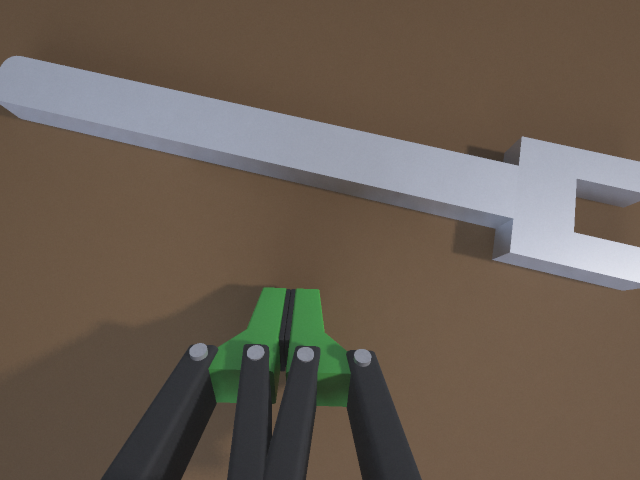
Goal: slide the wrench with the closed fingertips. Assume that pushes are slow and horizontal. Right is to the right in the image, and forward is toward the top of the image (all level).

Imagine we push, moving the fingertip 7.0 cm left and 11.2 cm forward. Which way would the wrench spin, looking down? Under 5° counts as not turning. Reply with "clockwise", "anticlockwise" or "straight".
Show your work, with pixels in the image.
The push goes from (291, 304) to (137, 43).
In the image, it goes mostly up.
The center of mass is at (336, 159).
The push's line passes left of the center of mass.
Pushing up, left of the center of mass, turns it clockwise.
Answer: clockwise
